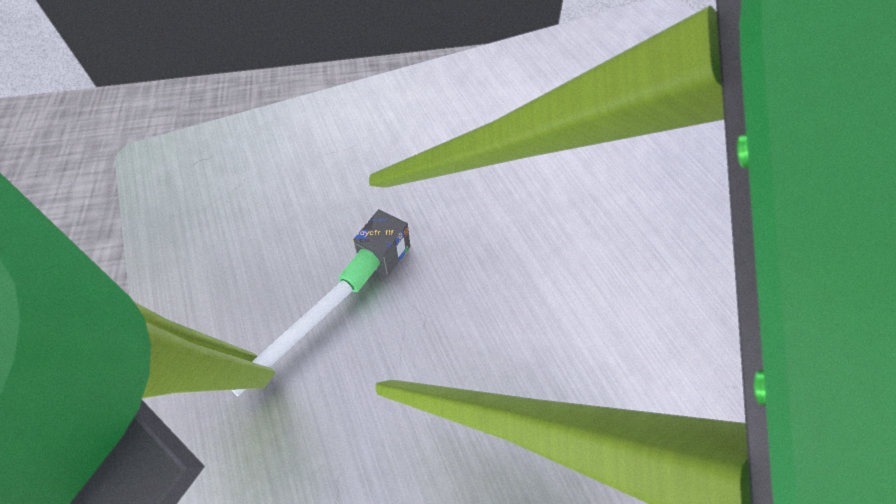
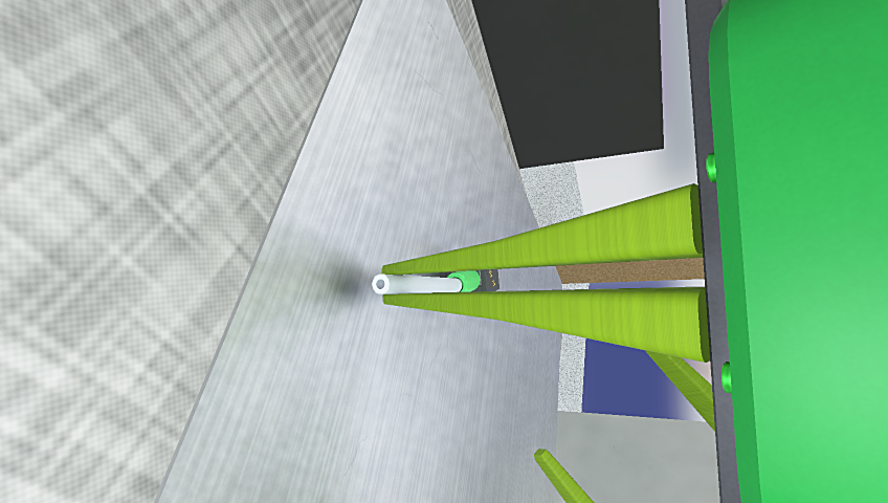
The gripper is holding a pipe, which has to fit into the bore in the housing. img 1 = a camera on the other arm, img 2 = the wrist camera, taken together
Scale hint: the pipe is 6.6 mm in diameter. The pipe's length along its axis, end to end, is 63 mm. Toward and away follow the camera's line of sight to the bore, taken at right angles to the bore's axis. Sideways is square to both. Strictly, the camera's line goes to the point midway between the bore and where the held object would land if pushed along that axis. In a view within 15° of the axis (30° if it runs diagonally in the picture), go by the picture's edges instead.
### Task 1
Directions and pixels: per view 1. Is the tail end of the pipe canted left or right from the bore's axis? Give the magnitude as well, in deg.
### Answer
Left, 9°
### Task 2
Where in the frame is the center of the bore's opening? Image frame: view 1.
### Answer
[347, 284]
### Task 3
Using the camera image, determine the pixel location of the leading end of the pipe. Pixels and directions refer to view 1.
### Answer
[347, 285]
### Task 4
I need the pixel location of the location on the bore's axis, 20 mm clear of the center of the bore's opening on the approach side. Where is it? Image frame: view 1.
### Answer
[319, 319]
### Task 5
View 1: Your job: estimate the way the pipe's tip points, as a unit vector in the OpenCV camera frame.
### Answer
[0.64, -0.63, 0.43]
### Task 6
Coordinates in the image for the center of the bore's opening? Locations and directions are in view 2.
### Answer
[455, 285]
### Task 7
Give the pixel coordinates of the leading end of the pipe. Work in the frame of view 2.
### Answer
[455, 285]
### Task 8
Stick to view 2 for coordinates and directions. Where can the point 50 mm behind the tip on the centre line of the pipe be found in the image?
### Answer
[399, 284]
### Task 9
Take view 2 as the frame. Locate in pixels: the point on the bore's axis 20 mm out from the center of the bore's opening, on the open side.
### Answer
[437, 292]
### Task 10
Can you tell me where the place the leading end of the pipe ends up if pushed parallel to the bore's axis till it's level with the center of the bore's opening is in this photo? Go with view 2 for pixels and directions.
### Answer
[455, 285]
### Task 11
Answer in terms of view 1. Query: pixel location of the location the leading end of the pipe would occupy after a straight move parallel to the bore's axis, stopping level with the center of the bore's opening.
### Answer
[348, 284]
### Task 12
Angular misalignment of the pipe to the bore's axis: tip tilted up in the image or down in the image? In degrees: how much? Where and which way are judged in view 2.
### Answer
Down, 9°
